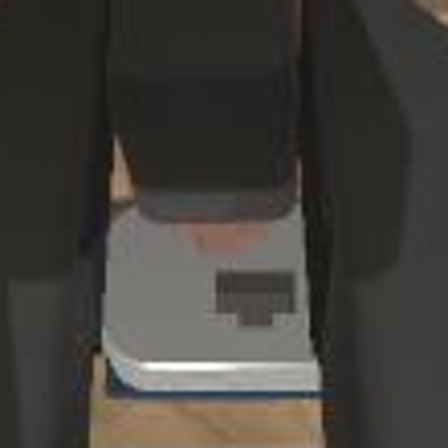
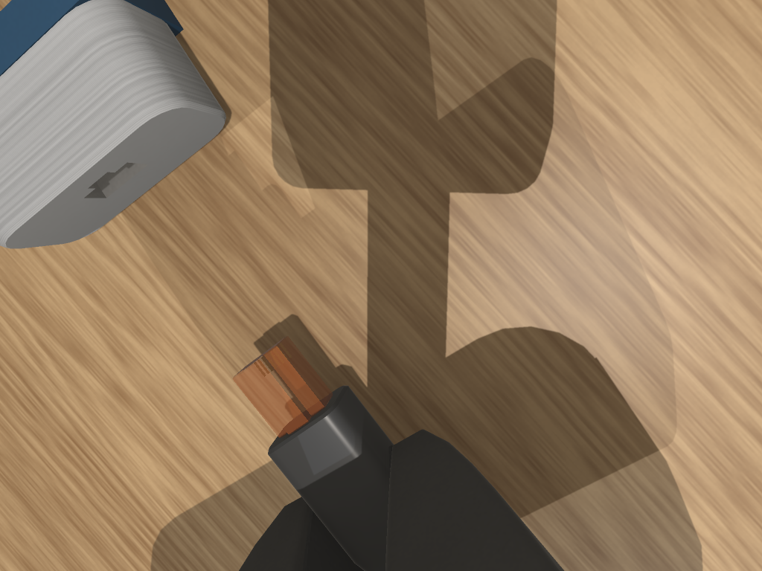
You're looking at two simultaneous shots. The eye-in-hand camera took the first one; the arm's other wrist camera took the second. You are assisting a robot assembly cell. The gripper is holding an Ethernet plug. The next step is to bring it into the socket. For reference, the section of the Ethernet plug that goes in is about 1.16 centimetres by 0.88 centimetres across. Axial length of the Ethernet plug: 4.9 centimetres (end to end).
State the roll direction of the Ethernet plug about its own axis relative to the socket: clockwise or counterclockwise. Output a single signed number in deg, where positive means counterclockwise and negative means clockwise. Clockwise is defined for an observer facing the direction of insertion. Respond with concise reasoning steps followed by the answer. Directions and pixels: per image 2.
Across its tip, its midline runs from (238, 372) to (282, 340)
Matched to the socket, that would run from (238, 372) to (282, 340)
So it's rolled about 0°
Answer: 0
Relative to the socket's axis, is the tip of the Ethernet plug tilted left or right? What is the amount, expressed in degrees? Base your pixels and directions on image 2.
Left, 5°
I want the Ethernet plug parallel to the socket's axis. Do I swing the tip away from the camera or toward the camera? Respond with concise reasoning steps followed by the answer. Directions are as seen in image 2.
Tip at (259, 356)
30 mm back along its center line: (353, 475)
If it were straight, that would be at (344, 485)
The difference has a component of 1.6 px away from the camera
At about 1.25 px/mm, that's 1.6 / 1.25 = 1.3 mm
Its tail end leans asin(1.3 / 30) = 2° that way, so its tip points toward the camera
Answer: Away
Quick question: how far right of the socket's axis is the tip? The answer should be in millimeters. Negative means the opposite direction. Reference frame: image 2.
4.5
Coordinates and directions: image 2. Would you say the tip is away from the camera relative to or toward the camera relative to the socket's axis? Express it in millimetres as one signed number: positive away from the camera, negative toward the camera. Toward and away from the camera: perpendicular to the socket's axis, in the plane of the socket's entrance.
-3.3
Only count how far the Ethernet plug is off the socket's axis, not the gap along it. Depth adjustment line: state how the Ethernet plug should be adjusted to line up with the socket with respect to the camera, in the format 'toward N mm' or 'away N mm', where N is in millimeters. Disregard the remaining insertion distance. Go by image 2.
away 3.3 mm
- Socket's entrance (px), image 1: (255, 292)
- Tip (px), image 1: (222, 214)
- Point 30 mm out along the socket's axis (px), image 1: (263, 239)
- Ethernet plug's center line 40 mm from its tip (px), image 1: (203, 62)
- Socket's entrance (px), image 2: (116, 181)
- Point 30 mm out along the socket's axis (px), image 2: (200, 308)
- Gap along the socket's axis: 44.3 mm
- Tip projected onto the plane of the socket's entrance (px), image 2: (133, 164)
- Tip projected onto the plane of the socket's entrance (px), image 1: (218, 297)
